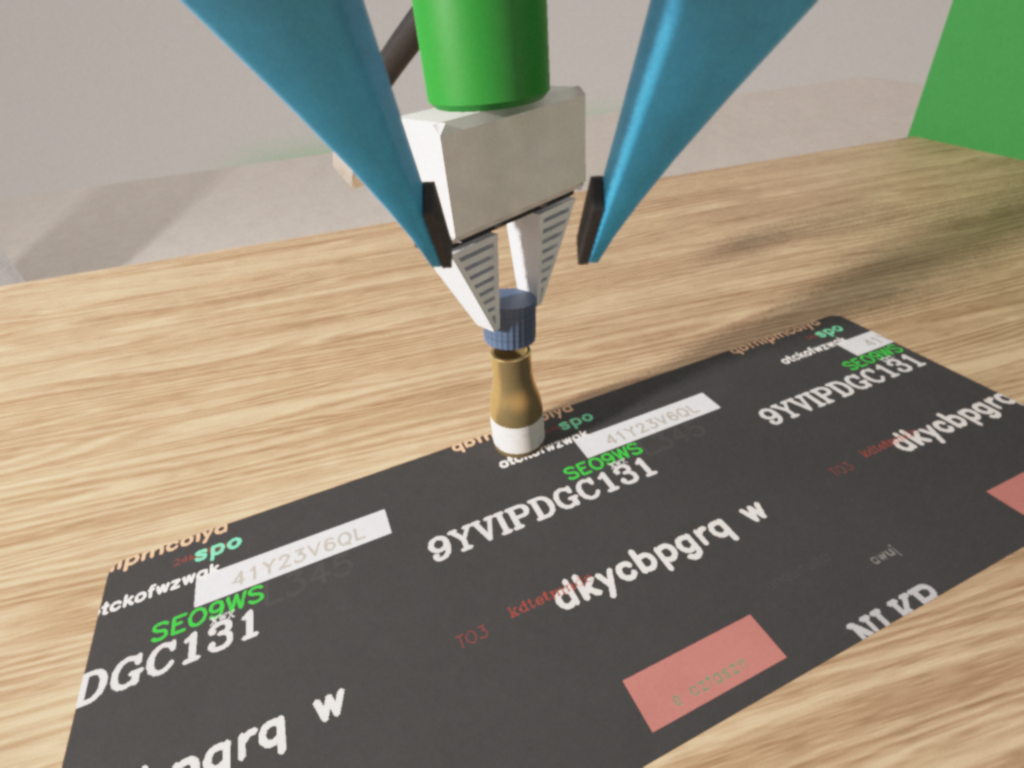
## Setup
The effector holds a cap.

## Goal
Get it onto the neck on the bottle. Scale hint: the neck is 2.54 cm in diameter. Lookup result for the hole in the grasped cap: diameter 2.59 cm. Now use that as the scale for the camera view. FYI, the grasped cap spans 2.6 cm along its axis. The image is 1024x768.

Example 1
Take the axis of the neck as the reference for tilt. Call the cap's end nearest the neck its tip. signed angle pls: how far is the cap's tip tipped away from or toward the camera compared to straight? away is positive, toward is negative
-4°

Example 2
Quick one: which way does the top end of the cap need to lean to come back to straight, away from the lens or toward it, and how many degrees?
Toward the lens, 4°

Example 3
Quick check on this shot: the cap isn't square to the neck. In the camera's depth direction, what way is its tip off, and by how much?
Toward the camera, 4°

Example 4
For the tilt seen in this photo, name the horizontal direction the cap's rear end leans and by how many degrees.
Right, 5°

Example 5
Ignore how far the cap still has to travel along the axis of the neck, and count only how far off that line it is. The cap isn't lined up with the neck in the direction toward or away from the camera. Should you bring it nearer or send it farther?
Nearer

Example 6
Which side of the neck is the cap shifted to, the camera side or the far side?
The far side, 2.9 mm.
